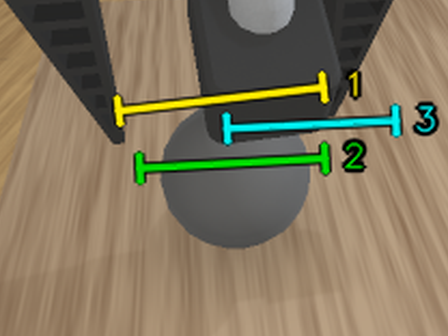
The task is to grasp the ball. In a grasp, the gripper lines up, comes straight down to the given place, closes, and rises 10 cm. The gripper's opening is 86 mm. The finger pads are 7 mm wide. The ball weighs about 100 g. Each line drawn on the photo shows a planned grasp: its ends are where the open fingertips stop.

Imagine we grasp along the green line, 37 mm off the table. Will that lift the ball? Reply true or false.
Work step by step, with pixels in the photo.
Open fingertips: (139, 168) and (325, 158)
Way in: clear.
The fingers overlap it by 32 mm from their tips.
Width at the pads: 67 mm
Once gripped, the pads press on it about 10° from head-on.
Weight: about 100 g
Center of mass: (236, 173), 5 mm horizontally from the middle of where it's gripped
The pads can hold that.
Answer: true
